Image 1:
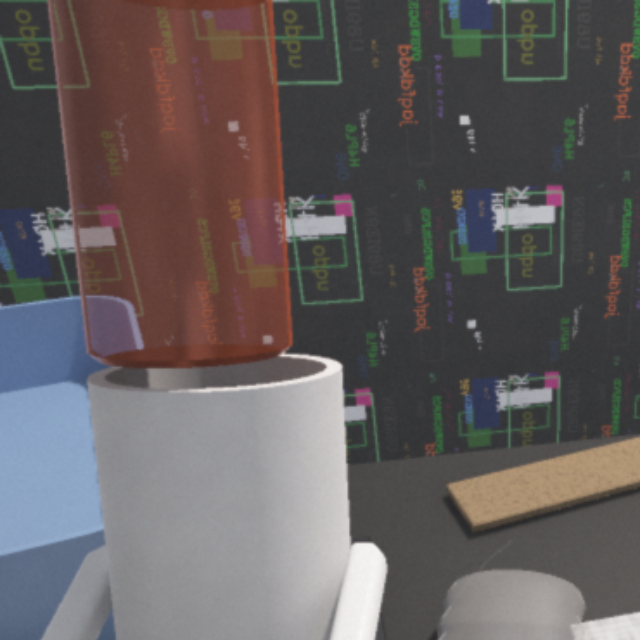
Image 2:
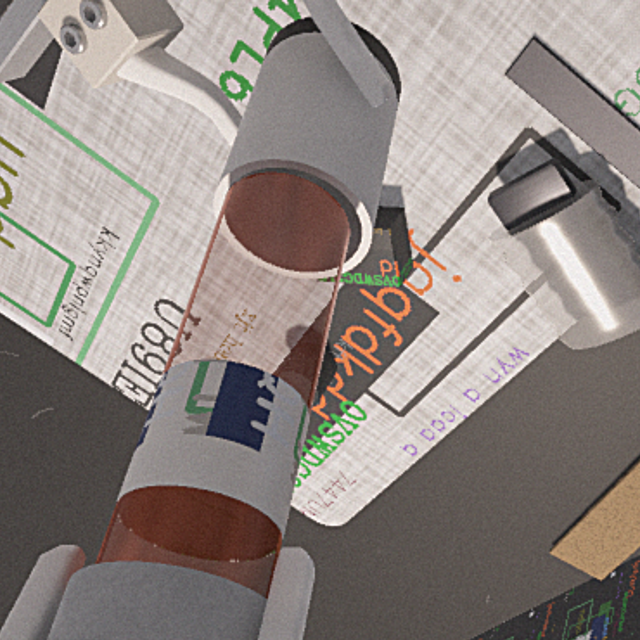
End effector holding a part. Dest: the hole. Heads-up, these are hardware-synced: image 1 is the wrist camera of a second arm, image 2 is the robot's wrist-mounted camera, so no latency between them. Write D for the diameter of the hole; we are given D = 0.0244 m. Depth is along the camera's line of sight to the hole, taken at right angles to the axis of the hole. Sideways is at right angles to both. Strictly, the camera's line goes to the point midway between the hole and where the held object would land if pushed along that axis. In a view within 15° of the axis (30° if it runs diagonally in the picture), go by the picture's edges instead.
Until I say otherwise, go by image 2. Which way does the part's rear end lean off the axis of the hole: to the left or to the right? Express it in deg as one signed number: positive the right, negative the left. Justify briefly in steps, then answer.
Leading end at (288, 219)
50 mm back along its center line: (216, 468)
If it were straight, that would be at (216, 468)
The difference has a component of 0.0 px to the left
At about 7.48 px/mm, that's 0.0 / 7.48 = 0.0 mm
Its rear end leans asin(0.0 / 50) = 0° that way
Answer: 0
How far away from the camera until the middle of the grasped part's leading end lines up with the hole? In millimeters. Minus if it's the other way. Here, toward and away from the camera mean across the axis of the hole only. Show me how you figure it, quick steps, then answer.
Image 2: leading end at (288, 219), hole at (293, 223)
Image 1: leading end at (194, 355), hole at (220, 370)
Let g be the gap along the axis, d the offset away from image 2's camera, and s the offset to the right in image 2
s ≈ -1.1 mm
In image 2 it looks -0.5 mm out along the axis: 0.71 g + 0.7 d = -0.5
In image 1 it looks -2.6 mm across the axis (right is positive): 0.99 d - 0.11 s = -2.6
Solving: g = 2.0 mm, d = -2.7 mm
Answer: 2.7
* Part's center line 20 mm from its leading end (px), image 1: (179, 174)
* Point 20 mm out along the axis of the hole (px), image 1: (207, 195)
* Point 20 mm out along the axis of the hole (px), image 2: (269, 308)
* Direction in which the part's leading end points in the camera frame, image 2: [0.08, -0.82, 0.57]
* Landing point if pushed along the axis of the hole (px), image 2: (290, 210)
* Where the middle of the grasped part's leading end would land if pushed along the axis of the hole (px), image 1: (196, 373)
